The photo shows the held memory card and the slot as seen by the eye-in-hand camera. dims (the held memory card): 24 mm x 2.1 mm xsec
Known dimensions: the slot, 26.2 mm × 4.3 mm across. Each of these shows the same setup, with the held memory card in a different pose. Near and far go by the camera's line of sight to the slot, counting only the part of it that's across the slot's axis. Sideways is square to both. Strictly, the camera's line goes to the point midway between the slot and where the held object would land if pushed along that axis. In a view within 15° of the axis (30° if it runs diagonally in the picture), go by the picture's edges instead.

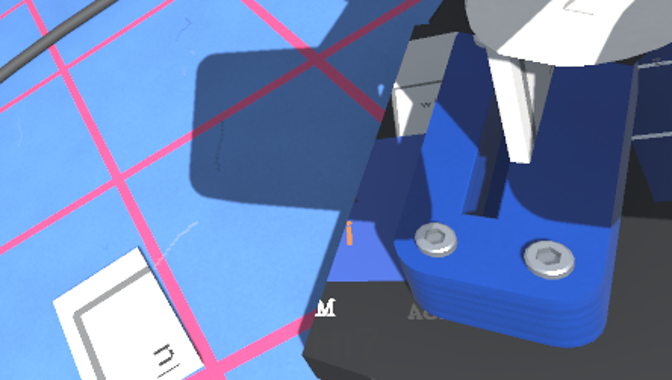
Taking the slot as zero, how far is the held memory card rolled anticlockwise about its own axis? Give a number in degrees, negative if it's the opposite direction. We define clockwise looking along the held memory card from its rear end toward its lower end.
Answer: -2
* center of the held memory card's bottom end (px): [537, 96]
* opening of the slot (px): [495, 144]

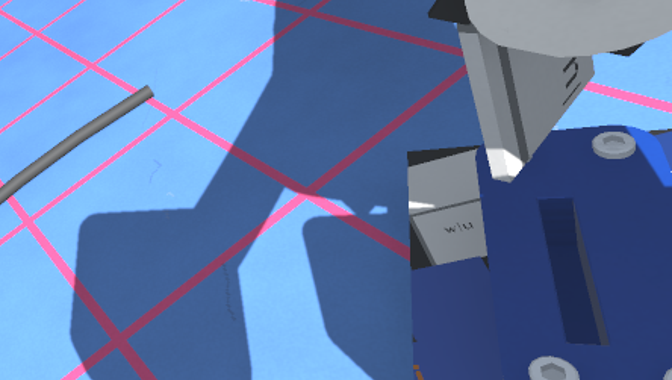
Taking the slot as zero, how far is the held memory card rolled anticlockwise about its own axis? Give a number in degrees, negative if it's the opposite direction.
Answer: -29
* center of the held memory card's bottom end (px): [545, 126]
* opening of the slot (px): [569, 263]

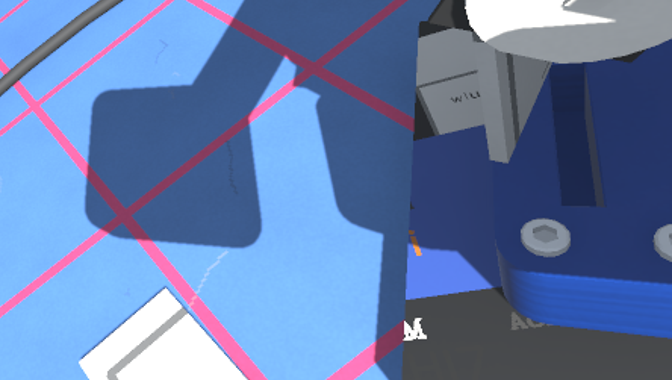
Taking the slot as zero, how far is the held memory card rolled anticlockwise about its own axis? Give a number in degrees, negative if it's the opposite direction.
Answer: -18
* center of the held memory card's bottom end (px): [527, 98]
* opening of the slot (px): [573, 128]

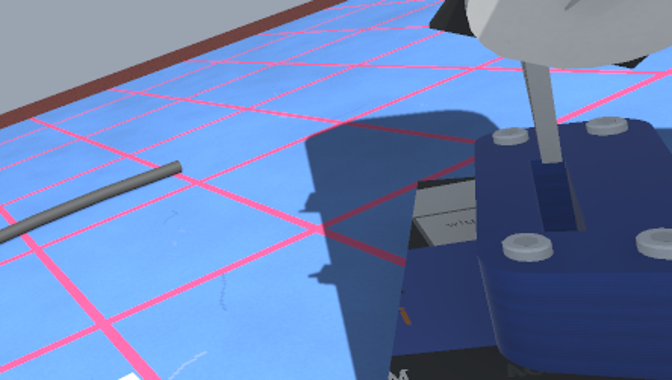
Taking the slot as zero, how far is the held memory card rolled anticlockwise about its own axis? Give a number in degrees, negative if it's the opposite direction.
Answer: 0
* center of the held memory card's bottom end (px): [537, 96]
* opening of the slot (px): [554, 190]

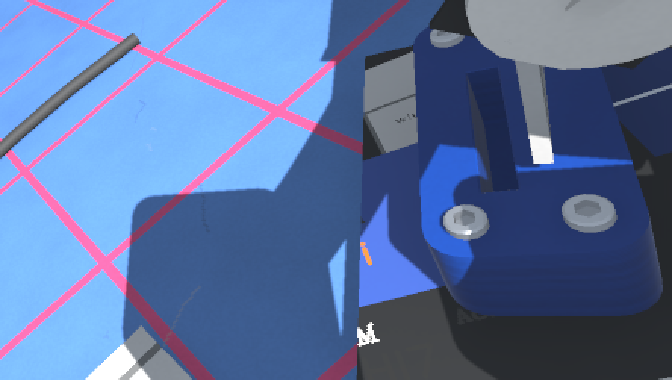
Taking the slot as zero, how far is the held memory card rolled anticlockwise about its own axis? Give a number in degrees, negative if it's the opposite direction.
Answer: -4
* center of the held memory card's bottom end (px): [537, 96]
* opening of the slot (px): [489, 124]

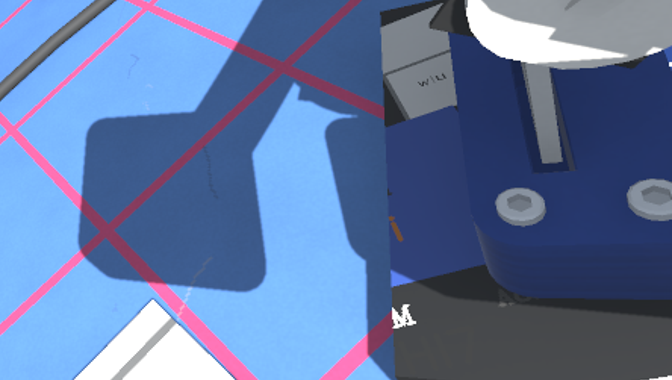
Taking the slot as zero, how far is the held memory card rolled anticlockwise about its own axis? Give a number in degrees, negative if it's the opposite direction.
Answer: 0
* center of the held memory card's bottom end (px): [537, 96]
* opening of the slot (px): [537, 97]

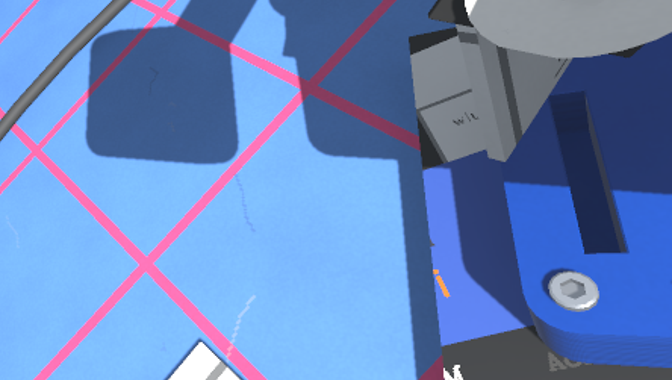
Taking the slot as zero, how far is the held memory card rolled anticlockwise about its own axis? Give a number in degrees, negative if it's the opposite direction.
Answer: -30
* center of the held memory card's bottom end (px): [537, 98]
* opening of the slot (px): [584, 166]

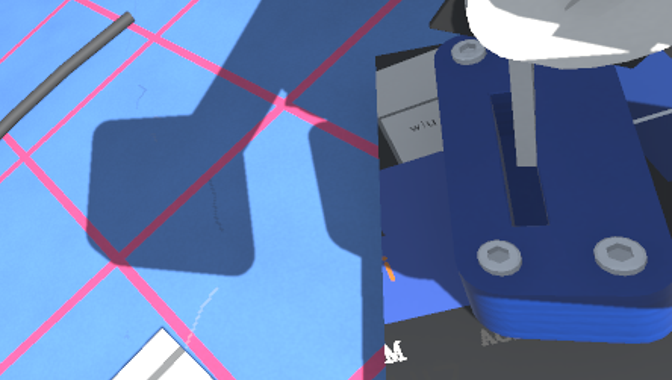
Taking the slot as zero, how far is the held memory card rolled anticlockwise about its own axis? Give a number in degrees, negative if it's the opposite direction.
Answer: -6
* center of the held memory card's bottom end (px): [525, 101]
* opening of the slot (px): [516, 153]
